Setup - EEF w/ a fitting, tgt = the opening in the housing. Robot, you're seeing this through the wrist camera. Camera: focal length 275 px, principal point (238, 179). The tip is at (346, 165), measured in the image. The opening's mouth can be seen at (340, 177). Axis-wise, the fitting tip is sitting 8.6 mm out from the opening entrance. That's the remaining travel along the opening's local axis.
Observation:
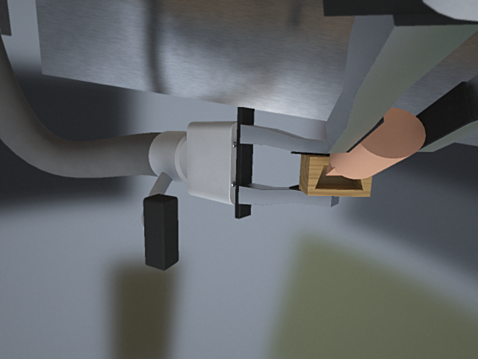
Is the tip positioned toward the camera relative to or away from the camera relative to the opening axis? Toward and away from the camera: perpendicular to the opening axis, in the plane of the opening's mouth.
toward

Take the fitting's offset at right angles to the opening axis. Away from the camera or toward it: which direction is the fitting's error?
Toward the camera.

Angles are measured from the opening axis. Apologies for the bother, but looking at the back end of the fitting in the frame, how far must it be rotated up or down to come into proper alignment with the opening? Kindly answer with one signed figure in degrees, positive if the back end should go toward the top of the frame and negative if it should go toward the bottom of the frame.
-20.2°

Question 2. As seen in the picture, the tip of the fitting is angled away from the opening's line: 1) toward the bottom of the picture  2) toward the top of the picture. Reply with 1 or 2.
1

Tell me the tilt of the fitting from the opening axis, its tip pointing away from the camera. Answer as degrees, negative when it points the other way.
10.0

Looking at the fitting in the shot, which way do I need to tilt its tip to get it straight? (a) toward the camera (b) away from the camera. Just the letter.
a

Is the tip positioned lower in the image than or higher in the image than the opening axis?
higher

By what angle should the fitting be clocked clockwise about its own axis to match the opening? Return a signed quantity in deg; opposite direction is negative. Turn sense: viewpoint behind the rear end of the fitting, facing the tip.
1.9
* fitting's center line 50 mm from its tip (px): (387, 134)
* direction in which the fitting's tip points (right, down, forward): [0.02, 0.22, 0.97]
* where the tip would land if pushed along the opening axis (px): (341, 164)
